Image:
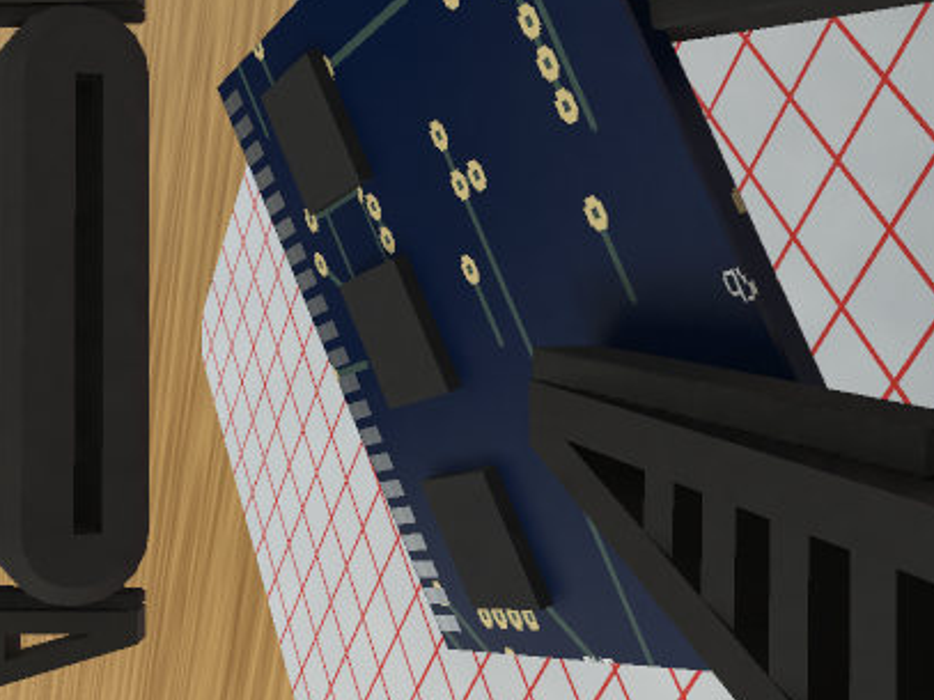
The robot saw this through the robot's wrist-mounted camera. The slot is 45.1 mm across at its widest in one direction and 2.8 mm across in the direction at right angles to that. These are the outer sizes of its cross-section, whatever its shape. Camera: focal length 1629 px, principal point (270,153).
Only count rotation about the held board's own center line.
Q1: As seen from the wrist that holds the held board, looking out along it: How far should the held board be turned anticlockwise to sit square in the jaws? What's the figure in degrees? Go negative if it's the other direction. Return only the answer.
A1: -20
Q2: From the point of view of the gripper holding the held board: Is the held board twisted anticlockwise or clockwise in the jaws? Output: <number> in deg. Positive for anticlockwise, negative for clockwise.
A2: 20
